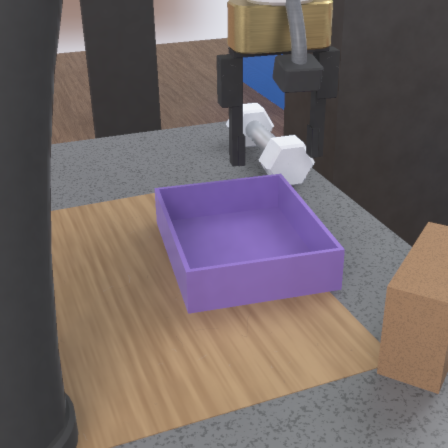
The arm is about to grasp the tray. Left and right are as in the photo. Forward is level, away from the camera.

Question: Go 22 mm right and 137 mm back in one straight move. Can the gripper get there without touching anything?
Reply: Yes.
